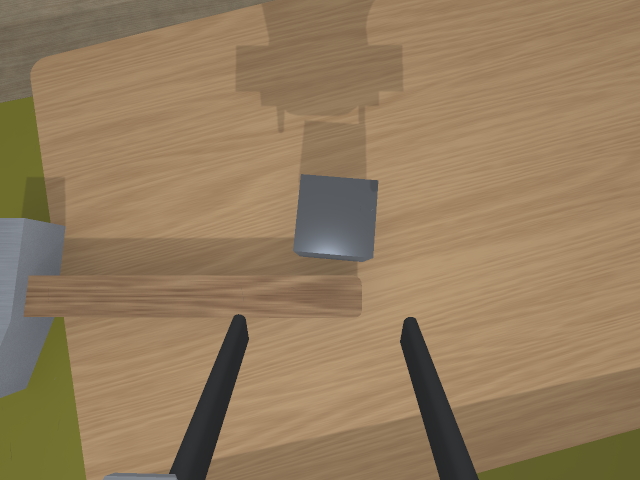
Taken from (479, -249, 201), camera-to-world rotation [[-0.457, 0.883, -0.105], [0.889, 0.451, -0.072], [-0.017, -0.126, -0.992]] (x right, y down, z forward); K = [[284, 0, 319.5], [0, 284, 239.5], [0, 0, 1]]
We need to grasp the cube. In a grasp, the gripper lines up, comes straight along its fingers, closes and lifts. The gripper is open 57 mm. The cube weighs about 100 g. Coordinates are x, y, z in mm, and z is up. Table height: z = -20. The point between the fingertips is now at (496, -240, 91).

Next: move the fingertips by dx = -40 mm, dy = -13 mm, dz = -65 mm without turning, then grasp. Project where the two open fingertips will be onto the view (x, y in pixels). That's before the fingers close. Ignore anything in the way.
(288, 239) and (381, 240)

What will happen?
It's held firmly, and lifts cleanly.

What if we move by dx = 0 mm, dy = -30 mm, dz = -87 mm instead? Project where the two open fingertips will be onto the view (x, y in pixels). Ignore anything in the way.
(244, 284) and (327, 285)

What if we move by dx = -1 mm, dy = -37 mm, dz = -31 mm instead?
(200, 277) and (316, 278)

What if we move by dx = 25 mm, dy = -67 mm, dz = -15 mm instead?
(94, 299) and (224, 301)

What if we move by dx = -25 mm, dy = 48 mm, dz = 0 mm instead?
(393, 326) and (549, 329)

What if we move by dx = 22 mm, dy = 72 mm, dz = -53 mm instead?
(373, 410) and (480, 412)

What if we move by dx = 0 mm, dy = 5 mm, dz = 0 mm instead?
(260, 333) and (413, 335)

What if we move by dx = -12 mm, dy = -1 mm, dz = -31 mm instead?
(274, 291) and (392, 293)

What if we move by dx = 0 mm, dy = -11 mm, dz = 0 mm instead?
(221, 313) and (373, 315)
